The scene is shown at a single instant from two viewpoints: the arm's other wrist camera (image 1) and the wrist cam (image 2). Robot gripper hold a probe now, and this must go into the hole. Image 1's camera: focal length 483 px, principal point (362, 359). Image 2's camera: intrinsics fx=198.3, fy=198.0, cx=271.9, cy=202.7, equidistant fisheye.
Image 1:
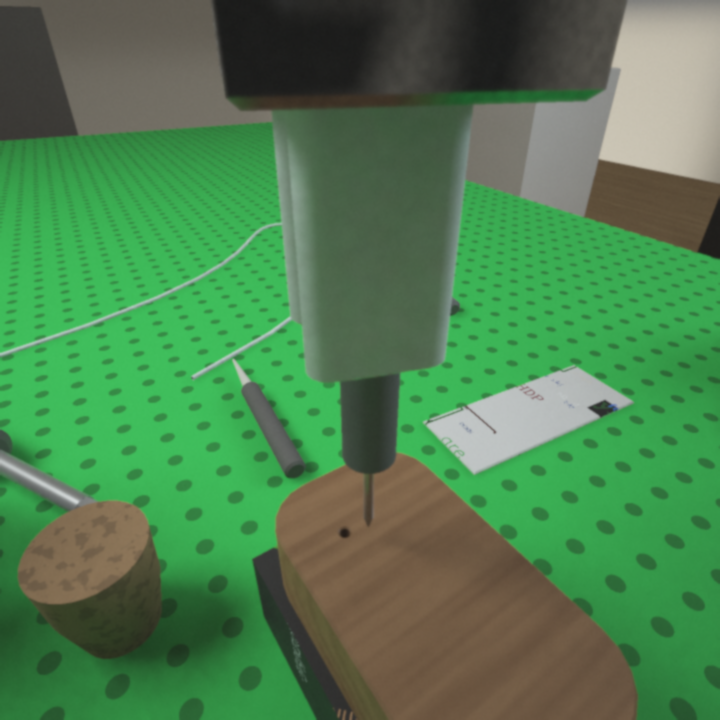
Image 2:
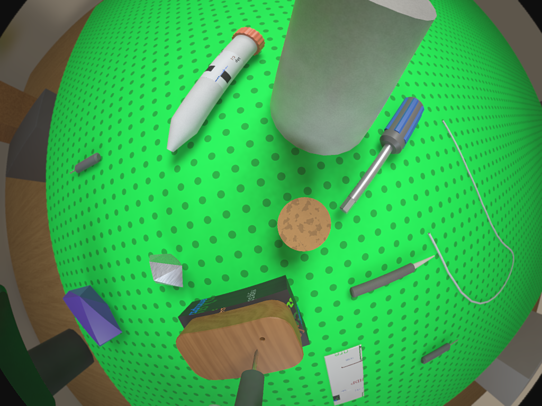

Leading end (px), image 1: (368, 526)
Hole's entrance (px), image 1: (344, 532)
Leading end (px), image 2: (257, 349)
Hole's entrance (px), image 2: (262, 339)
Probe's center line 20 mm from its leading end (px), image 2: (253, 375)
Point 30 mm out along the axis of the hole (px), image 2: (257, 378)
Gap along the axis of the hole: 3.7 mm
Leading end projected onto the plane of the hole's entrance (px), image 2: (257, 345)
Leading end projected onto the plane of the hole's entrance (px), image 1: (368, 537)

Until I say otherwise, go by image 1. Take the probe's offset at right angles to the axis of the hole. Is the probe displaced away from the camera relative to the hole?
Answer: No

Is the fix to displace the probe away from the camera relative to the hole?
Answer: Yes
